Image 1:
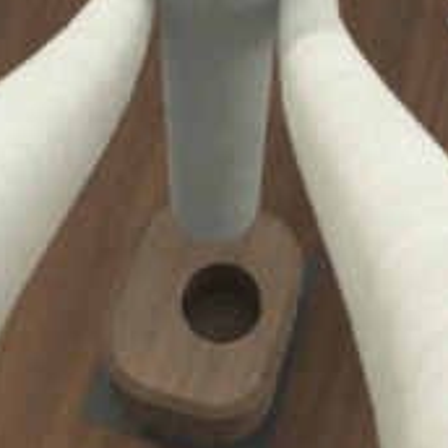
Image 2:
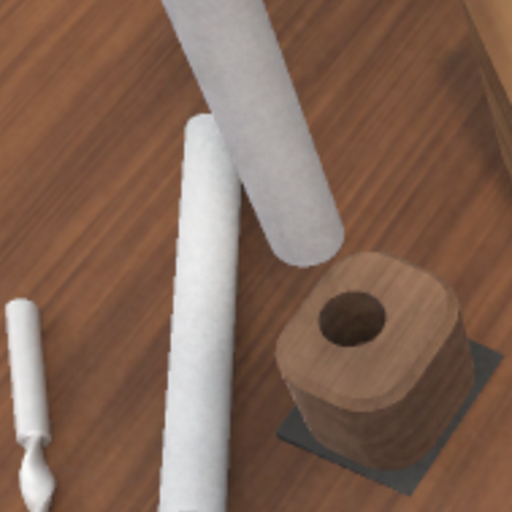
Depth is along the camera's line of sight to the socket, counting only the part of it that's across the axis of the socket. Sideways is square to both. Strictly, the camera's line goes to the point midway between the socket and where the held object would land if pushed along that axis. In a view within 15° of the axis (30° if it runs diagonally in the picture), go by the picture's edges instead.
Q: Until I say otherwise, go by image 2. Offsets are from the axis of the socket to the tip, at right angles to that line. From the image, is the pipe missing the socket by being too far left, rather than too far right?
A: Yes

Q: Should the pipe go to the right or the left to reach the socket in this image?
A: The right

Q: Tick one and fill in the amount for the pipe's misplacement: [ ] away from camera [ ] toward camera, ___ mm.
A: Toward camera, 6 mm

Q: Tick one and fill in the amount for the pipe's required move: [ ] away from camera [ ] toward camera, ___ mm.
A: Away from camera, 6 mm
